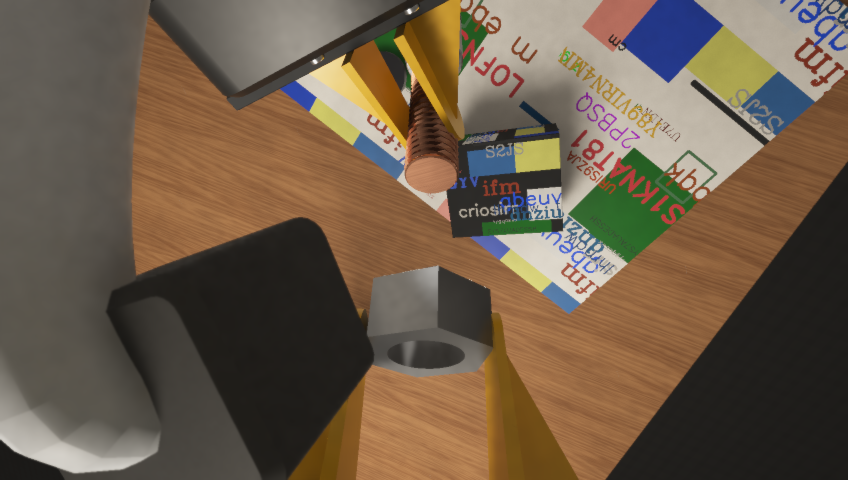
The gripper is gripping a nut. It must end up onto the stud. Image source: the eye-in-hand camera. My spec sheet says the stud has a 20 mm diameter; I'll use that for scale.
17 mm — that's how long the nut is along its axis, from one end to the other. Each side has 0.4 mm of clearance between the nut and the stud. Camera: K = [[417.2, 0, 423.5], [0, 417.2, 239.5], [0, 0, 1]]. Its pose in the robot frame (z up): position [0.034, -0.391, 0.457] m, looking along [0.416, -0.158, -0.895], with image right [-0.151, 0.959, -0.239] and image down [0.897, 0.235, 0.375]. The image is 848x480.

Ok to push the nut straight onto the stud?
Yes. It's lined up and straight, so slide it straight on.
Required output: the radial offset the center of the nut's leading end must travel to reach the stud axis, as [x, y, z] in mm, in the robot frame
[0.0, 0.1, 0.0]
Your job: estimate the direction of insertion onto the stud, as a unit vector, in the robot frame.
[-0.49, -0.25, -0.83]
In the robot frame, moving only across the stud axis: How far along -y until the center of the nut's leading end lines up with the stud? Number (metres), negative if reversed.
-0.0001
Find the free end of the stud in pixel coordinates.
(431, 176)
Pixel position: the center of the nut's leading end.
(427, 298)
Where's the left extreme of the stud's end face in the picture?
(406, 175)
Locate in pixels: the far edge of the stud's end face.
(430, 193)
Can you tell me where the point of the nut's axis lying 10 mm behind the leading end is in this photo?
(426, 331)
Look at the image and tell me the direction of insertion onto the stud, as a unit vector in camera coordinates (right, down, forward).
[0.03, -0.81, 0.58]
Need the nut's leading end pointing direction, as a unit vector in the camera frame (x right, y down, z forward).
[0.03, -0.81, 0.58]
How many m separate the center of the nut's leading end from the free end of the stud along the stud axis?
0.0490 m
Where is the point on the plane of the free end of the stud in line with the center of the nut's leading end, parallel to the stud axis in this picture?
(430, 176)
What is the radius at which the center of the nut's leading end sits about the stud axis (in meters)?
0.0001 m
